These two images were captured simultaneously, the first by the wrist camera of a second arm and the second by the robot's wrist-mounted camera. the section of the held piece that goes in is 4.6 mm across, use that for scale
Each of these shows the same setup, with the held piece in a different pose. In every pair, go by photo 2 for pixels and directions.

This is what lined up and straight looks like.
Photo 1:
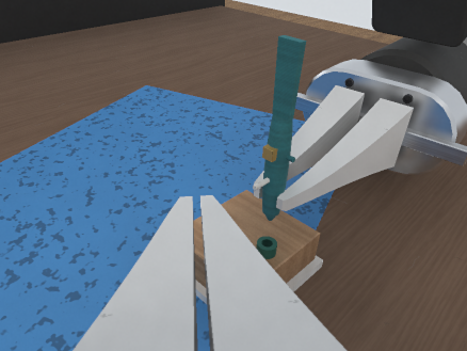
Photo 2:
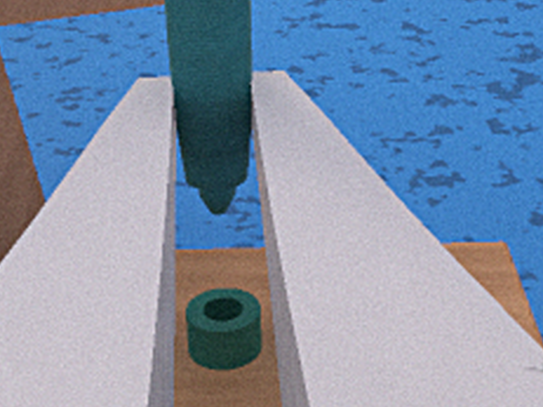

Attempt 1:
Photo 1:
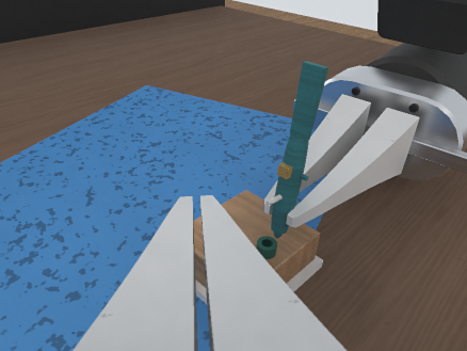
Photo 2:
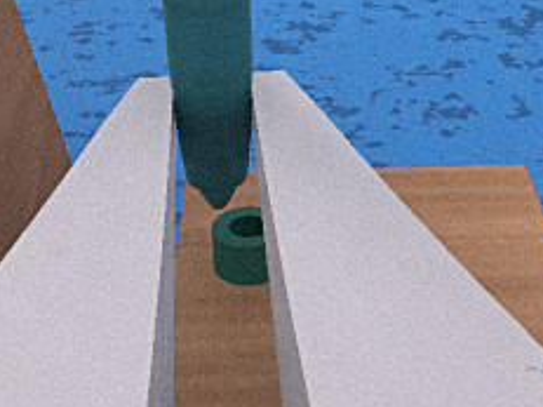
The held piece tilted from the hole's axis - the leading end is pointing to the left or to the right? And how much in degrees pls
0°
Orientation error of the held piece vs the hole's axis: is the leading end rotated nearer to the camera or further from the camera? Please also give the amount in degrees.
further, 7°
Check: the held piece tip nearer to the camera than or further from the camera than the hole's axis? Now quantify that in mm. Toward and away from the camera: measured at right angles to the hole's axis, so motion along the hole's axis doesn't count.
nearer, 2.1 mm
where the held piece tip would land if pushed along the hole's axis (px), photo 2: [220, 236]

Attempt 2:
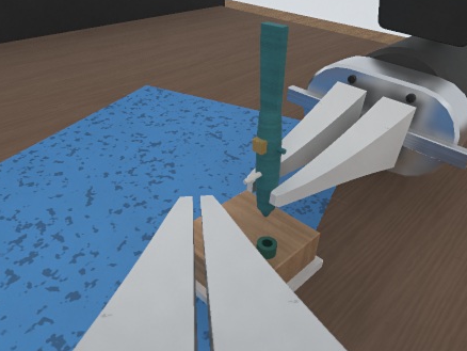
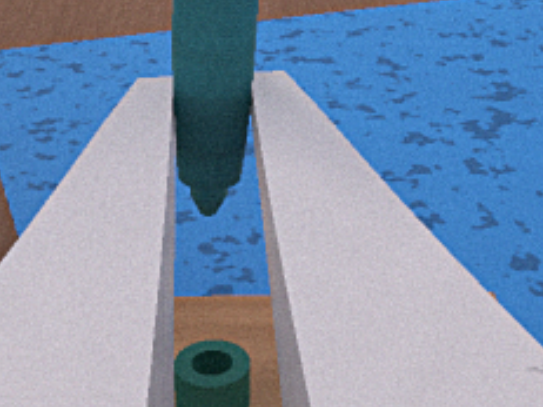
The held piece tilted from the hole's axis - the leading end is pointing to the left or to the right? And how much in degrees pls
left, 3°
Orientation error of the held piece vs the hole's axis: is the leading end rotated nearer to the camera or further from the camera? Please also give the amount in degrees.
nearer, 1°
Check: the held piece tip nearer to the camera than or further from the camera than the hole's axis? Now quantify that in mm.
further, 4.1 mm
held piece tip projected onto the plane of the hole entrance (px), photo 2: [210, 343]

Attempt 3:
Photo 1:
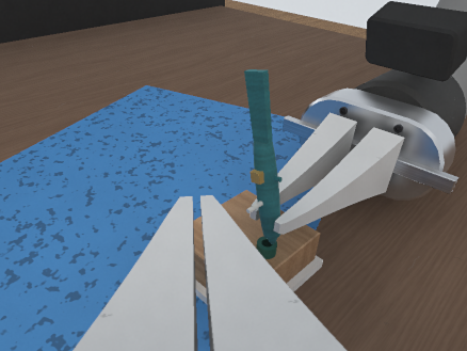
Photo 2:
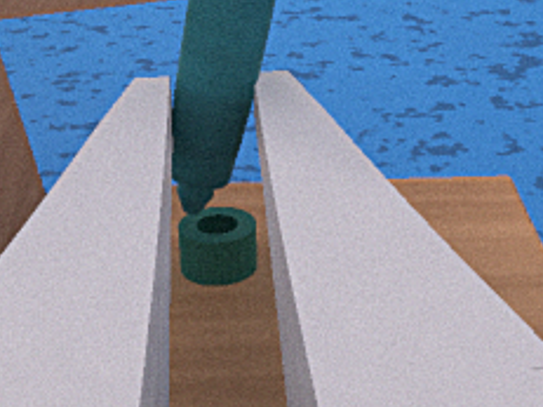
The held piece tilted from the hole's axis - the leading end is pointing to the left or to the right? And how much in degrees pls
left, 13°
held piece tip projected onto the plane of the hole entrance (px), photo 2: [192, 225]

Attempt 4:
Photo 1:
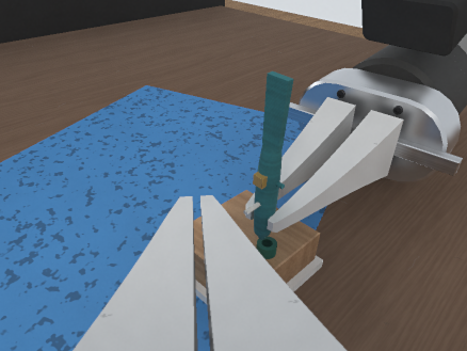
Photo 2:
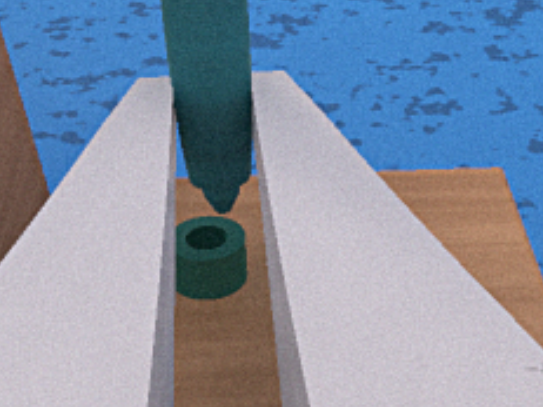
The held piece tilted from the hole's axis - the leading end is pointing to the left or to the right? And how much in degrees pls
right, 1°
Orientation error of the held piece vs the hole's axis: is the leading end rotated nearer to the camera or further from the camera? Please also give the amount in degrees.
nearer, 2°
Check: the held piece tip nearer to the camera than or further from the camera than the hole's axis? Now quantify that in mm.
further, 1.8 mm
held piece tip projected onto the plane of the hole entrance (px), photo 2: [224, 227]
